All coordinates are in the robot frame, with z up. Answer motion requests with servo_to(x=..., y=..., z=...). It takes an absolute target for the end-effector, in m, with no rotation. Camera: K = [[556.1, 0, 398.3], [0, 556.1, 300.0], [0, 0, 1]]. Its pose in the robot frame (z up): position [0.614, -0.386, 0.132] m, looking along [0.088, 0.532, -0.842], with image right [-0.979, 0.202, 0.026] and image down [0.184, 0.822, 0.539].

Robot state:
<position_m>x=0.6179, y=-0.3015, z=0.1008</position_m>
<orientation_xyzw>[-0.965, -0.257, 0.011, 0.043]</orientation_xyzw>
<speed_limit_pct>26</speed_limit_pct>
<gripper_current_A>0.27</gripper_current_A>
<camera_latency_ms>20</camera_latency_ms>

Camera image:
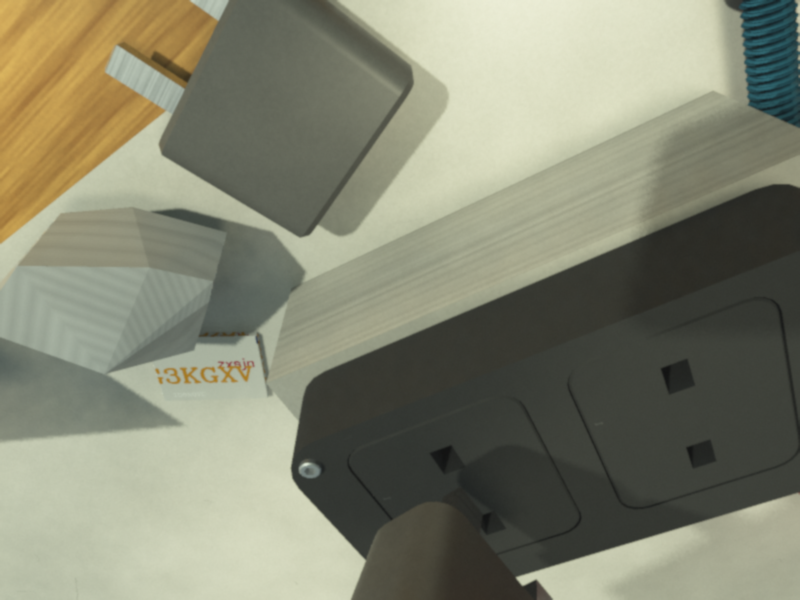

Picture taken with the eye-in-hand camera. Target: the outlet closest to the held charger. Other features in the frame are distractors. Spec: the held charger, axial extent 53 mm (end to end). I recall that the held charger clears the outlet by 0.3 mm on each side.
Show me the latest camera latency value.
20 ms
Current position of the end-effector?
x=0.6179, y=-0.3015, z=0.1008
